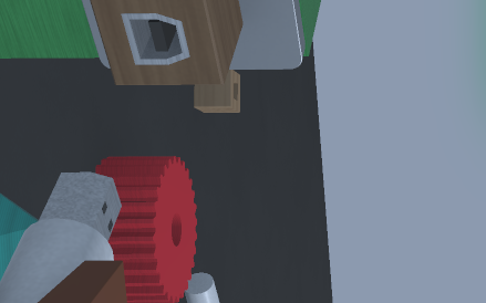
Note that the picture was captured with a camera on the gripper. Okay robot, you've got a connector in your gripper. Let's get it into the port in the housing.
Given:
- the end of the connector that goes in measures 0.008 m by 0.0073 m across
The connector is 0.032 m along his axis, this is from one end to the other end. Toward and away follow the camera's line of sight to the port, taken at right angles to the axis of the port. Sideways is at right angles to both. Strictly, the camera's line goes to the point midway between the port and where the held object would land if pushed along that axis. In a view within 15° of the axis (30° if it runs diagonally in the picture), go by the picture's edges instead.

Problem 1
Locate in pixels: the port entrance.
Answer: (157, 39)
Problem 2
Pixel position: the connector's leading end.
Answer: (93, 191)
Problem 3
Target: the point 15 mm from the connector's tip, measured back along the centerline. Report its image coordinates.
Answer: (63, 262)
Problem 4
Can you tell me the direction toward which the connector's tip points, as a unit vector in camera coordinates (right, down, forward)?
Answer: [-0.01, -0.65, 0.76]
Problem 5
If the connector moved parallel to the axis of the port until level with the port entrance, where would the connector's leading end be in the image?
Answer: (157, 39)
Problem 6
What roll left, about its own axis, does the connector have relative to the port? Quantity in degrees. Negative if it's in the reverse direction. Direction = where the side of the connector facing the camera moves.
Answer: 0.0
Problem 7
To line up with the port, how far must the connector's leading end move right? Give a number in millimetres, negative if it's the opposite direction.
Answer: 0
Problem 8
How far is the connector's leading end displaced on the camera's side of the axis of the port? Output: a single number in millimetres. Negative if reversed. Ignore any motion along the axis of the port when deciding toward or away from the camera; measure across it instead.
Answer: 0
